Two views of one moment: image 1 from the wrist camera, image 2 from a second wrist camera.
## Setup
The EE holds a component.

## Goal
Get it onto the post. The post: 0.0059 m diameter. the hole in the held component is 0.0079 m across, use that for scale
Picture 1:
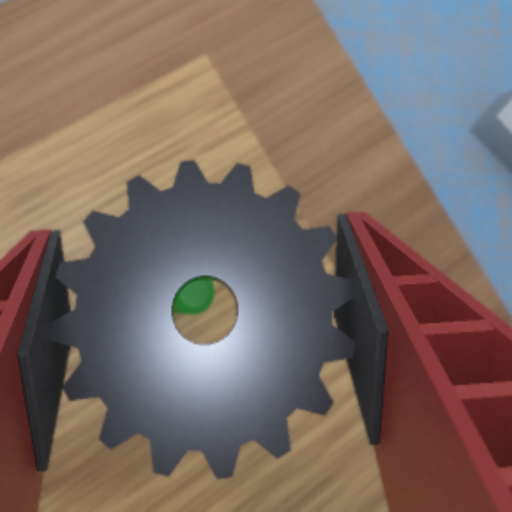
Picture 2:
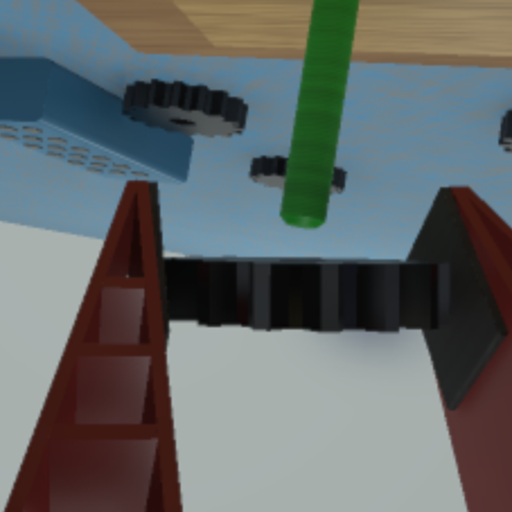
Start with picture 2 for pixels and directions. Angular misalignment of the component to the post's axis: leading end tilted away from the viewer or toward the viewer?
Toward
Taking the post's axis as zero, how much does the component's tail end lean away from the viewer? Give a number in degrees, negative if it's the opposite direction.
5
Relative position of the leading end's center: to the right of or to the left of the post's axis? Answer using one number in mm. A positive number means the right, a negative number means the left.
0.1
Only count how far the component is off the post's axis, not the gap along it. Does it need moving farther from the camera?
Yes.
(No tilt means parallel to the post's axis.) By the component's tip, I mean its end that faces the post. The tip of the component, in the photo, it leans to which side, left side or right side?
left
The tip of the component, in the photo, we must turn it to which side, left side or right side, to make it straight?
right
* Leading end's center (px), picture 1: (205, 311)
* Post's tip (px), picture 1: (194, 291)
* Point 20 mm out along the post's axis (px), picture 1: (222, 289)
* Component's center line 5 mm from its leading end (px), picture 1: (205, 310)
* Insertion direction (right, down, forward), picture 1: [-0.21, 0.26, 0.94]
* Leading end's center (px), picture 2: (296, 259)
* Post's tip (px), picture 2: (301, 226)
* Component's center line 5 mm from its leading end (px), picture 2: (296, 299)
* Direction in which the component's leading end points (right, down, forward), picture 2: [0.01, -1.00, 0.03]
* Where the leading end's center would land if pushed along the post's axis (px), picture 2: (302, 224)
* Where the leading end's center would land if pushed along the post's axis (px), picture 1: (199, 311)
